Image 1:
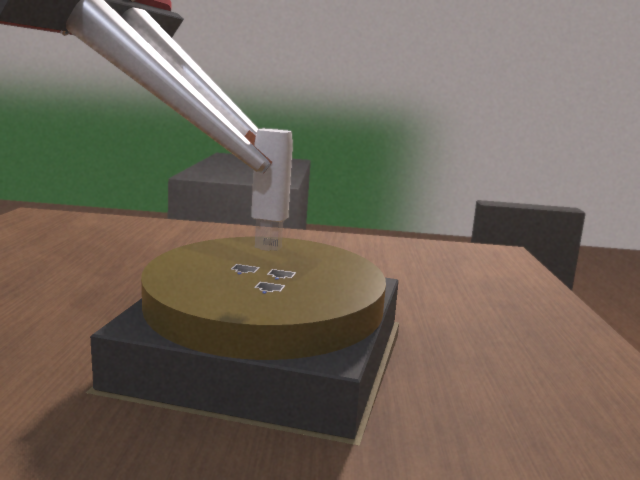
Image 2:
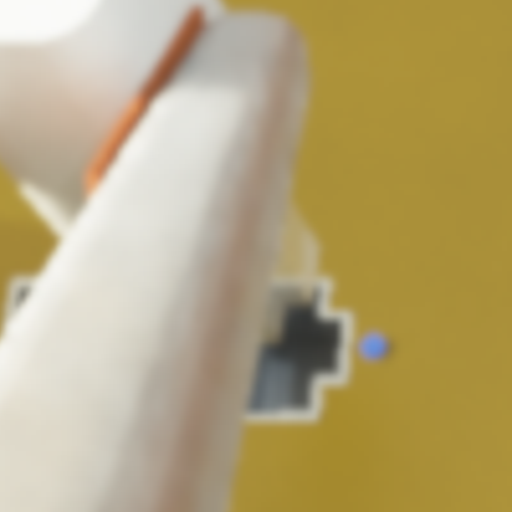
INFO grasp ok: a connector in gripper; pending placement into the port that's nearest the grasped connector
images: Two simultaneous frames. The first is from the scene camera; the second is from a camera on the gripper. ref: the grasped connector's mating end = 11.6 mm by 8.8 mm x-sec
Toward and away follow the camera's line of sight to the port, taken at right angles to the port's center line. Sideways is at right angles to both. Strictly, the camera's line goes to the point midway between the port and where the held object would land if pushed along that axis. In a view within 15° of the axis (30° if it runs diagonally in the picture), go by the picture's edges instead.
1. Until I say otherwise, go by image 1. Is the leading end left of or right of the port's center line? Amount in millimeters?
1 mm left
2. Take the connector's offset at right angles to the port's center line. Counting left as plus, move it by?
-1 mm
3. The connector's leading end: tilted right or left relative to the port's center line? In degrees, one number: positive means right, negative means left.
-1
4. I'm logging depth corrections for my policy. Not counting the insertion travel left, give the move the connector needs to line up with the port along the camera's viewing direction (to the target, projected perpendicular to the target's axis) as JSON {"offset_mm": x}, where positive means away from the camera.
{"offset_mm": 1}
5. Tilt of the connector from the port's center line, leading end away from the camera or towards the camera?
Towards
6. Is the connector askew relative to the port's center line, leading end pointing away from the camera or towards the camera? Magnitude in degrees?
4° towards
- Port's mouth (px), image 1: (270, 286)
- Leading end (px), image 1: (268, 248)
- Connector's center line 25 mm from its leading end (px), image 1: (270, 197)
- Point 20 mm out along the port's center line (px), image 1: (271, 248)
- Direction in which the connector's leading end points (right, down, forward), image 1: [-0.07, 0.97, 0.24]
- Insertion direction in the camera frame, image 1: [-0.06, 0.95, 0.31]
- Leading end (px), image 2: (248, 276)
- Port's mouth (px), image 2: (276, 348)
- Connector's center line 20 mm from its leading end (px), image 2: (180, 177)
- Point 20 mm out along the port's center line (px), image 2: (234, 265)
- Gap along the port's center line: 20 mm
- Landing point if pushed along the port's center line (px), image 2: (290, 360)
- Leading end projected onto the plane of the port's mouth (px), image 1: (267, 287)
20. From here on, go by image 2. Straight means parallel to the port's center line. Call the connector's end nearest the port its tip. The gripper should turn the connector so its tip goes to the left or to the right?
So the tip goes to the left.
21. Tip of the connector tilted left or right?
Right
